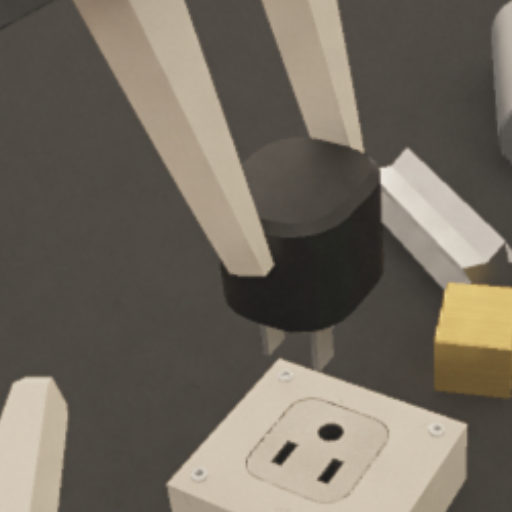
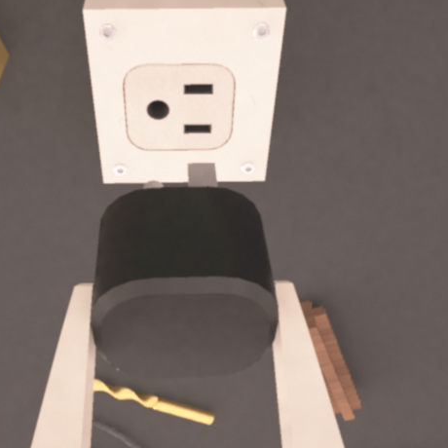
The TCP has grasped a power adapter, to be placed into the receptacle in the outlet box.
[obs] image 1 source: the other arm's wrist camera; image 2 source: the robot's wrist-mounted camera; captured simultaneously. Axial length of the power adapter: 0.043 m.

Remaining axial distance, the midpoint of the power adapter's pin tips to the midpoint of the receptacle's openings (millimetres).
32.5 mm

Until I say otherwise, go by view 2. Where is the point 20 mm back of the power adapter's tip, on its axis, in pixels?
[181, 247]

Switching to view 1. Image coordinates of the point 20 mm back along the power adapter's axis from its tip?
[304, 270]

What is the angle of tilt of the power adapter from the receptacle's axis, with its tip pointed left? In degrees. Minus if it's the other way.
0

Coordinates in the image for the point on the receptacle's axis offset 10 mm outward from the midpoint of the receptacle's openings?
[315, 417]

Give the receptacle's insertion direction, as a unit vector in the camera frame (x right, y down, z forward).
[0.04, 0.81, 0.59]

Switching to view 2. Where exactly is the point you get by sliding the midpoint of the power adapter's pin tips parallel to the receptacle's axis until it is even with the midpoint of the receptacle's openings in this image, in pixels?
[176, 110]

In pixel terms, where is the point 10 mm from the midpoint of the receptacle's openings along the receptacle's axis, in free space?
[180, 130]

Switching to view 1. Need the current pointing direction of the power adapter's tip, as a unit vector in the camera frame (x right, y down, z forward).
[0.04, 0.80, 0.60]

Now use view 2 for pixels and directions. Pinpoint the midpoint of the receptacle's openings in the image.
[179, 109]

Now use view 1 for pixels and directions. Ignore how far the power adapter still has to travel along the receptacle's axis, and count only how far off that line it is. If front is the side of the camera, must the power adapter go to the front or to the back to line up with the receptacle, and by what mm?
To the front, 0.8 mm.

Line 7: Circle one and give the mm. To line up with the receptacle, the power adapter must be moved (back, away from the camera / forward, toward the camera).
Forward, toward the camera, 0.8 mm

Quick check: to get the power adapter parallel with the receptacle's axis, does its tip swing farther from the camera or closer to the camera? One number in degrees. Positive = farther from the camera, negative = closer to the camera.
-1

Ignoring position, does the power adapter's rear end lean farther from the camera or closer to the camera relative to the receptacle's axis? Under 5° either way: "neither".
neither

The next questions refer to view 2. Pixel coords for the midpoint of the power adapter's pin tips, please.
[178, 186]

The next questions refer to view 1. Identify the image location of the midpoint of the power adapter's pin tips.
[310, 341]

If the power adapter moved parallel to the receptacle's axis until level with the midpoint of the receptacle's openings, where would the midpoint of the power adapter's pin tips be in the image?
[318, 445]

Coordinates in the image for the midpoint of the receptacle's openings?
[318, 447]

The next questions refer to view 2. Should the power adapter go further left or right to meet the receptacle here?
right
